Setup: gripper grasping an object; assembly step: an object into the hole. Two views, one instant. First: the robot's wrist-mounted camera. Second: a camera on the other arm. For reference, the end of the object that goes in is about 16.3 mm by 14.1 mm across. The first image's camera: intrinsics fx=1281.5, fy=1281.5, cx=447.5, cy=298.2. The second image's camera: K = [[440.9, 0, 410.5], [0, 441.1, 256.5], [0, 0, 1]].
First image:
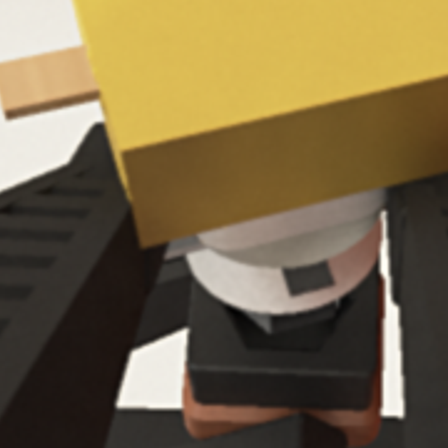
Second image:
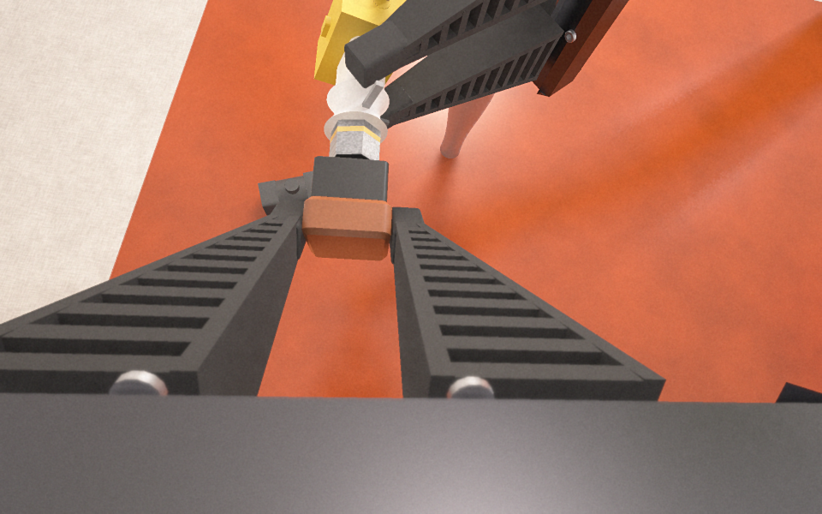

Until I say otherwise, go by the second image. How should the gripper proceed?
Turn the object 20 degrees clockwise, as seen from its tail end. Then slide it straight in.
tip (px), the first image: [286, 279]
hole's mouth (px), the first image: [286, 294]
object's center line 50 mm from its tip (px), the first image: [283, 31]
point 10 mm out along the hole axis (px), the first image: [285, 258]
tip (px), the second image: [353, 164]
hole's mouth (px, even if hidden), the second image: [353, 175]
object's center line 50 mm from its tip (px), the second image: [363, 33]
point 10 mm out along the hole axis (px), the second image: [355, 147]
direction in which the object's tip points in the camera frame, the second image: [-0.03, 0.96, -0.27]
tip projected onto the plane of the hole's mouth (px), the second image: [352, 175]
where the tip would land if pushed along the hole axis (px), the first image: [286, 293]
